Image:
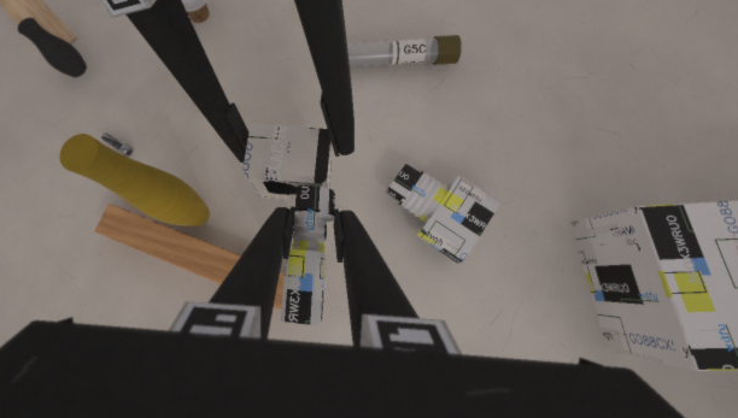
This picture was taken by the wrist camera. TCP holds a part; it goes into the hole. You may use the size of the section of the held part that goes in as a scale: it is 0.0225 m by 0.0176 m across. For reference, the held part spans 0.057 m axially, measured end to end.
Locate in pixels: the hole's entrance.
(278, 188)
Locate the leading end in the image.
(312, 190)
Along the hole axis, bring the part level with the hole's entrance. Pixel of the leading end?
(312, 187)
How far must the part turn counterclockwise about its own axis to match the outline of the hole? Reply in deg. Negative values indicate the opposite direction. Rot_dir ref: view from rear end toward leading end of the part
-1
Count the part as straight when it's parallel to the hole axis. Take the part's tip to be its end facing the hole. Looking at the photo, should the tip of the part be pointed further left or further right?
It should be pointed further right.
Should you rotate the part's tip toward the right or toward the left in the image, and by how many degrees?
Toward the right, 2°
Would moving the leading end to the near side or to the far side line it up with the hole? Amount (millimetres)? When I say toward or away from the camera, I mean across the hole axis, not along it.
Can't tell exactly from this view: somewhere between 7.0 mm to the far side and 17.0 mm to the far side. I'd look again from closer, or from another side.
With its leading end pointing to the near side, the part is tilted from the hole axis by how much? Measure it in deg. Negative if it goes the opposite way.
4
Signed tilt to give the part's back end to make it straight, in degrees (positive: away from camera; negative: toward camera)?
-4°
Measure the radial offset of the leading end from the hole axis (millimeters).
19.0 mm
